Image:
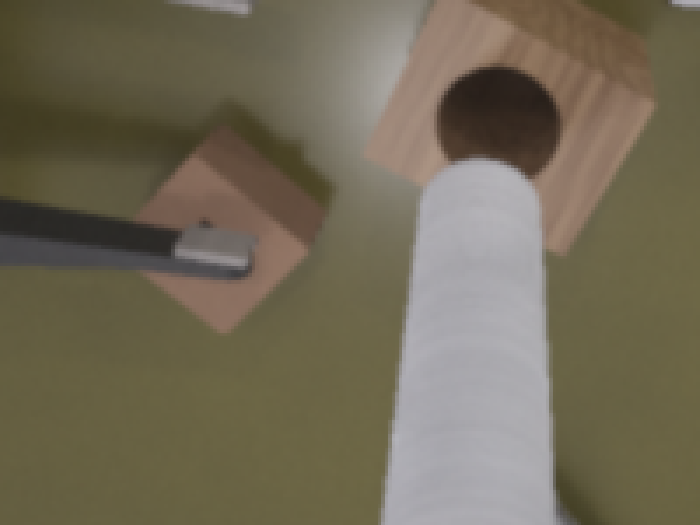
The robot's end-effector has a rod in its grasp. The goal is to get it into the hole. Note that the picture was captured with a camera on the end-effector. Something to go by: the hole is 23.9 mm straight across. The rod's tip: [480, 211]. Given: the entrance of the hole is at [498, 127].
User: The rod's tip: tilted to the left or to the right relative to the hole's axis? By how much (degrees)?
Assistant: 5° left

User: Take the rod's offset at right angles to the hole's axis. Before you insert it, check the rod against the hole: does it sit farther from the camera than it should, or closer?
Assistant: Farther

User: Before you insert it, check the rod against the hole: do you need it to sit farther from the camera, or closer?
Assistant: Closer

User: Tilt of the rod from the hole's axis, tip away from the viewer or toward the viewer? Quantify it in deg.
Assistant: 8° toward
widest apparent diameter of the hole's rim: 127 px
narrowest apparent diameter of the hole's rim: 119 px
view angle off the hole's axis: 20°
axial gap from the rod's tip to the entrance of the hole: 28.3 mm
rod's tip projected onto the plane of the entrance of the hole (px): [493, 152]
